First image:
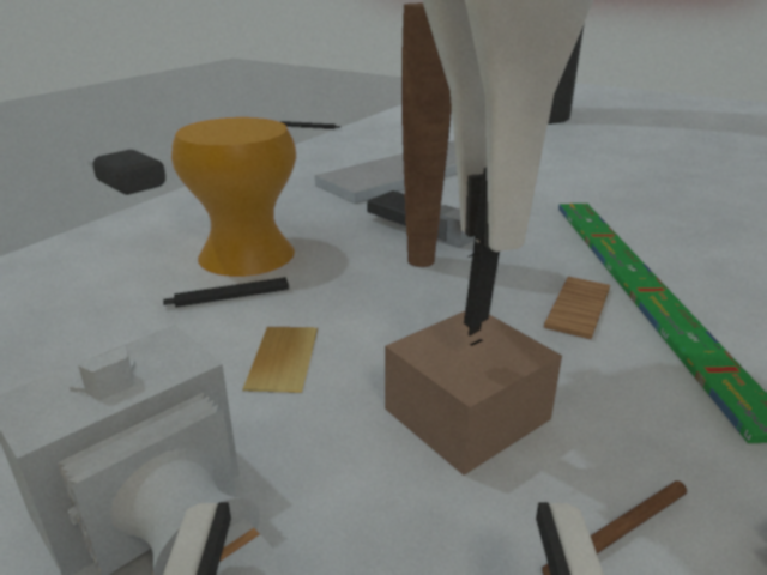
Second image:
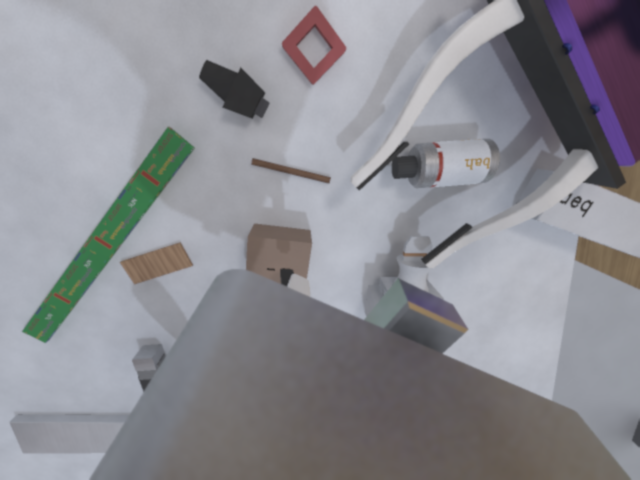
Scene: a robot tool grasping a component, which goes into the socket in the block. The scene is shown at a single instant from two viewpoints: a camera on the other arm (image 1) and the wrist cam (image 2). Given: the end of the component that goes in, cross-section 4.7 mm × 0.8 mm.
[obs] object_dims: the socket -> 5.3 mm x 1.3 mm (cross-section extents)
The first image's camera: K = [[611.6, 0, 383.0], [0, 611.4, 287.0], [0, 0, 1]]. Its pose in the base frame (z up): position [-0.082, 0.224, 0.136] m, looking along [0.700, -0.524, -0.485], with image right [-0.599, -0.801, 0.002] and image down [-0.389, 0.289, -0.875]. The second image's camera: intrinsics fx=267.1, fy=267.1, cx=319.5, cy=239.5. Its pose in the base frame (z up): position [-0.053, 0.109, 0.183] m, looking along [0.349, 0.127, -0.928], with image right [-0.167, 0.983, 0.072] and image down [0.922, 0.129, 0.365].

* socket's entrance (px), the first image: (476, 342)
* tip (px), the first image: (474, 332)
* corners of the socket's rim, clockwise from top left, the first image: (468, 344), (480, 338), (483, 340), (472, 346)
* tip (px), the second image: (286, 268)
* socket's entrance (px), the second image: (270, 269)
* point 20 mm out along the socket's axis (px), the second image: (267, 285)
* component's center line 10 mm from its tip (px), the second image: (287, 274)
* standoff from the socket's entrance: 11.3 mm
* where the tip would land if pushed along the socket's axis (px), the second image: (286, 260)
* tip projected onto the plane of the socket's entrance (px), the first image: (471, 364)
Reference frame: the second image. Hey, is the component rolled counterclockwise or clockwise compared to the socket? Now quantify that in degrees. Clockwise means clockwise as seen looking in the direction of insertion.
0°
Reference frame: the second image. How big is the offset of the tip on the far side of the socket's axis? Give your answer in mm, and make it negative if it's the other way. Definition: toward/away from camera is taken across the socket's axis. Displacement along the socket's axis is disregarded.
-7.8
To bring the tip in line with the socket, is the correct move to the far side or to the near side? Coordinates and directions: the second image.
far side
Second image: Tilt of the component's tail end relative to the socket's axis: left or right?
right
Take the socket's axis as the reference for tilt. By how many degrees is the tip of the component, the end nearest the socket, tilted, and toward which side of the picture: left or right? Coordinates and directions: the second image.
5° to the left
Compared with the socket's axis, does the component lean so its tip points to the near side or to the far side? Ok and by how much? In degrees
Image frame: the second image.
far side, 8°
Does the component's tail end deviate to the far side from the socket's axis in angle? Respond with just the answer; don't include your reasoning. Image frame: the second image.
no
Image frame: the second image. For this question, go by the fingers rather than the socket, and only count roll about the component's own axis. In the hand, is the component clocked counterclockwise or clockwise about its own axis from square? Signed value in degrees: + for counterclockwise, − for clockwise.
19
